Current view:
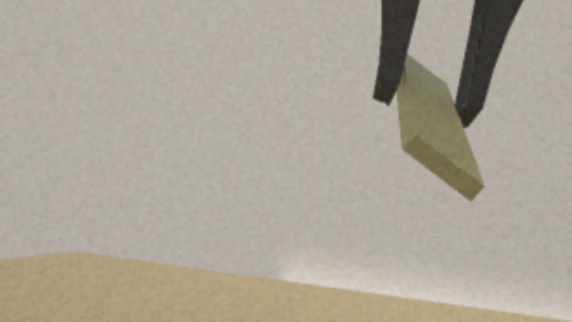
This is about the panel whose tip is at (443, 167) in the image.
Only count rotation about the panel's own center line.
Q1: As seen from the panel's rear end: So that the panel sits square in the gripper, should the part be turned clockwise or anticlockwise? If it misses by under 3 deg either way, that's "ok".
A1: clockwise
